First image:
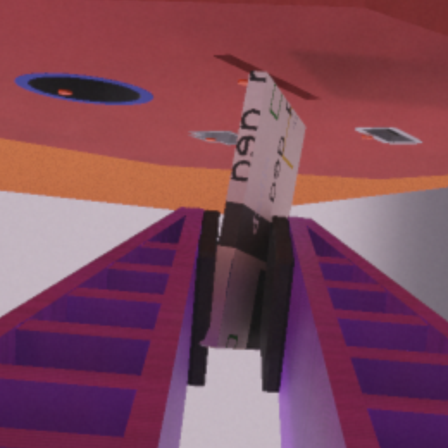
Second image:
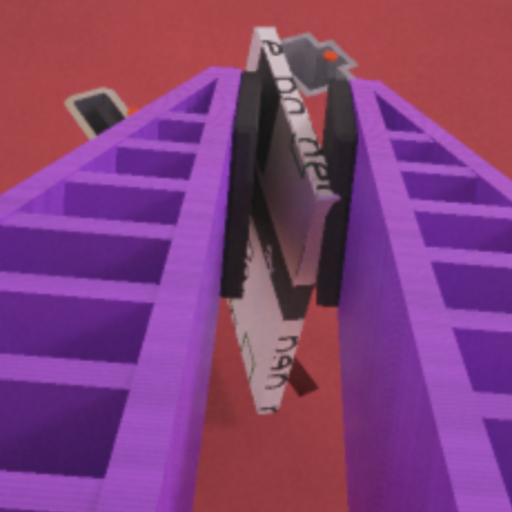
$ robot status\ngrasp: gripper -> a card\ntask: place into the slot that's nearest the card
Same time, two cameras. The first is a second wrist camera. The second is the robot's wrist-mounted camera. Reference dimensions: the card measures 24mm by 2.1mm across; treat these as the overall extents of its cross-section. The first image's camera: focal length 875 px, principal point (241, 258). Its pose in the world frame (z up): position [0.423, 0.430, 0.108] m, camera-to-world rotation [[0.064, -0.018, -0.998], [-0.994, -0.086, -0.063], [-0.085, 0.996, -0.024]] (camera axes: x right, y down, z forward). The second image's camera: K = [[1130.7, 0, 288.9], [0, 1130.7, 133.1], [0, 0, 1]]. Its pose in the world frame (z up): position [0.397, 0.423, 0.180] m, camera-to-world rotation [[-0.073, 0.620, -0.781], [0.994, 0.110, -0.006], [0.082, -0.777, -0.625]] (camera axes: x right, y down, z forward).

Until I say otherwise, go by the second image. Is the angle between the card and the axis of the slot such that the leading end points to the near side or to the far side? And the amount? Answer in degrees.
Far side, 2.2°
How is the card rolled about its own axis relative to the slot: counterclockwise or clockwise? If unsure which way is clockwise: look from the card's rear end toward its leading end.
Clockwise
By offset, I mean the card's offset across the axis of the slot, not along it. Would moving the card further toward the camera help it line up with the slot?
No
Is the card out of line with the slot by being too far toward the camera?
Yes
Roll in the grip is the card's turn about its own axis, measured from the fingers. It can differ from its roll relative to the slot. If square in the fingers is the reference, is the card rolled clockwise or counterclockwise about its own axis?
Counterclockwise
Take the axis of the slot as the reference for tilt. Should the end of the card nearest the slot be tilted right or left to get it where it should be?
right
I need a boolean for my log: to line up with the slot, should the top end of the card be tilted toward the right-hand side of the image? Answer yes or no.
no
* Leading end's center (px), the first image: (280, 100)
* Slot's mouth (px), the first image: (271, 79)
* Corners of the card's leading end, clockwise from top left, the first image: (250, 69), (267, 71), (306, 125), (291, 123)
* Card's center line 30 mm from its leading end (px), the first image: (238, 332)
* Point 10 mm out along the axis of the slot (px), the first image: (265, 154)
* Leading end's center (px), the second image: (242, 322)
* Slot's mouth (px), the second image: (253, 317)
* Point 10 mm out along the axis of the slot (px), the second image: (259, 256)
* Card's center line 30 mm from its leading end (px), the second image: (290, 121)
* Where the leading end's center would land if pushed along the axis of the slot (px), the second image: (240, 343)
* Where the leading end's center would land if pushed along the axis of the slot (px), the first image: (283, 72)
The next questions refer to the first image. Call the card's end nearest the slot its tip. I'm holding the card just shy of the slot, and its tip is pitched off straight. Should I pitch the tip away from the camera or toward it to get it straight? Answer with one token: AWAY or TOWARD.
TOWARD
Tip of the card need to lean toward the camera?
Yes
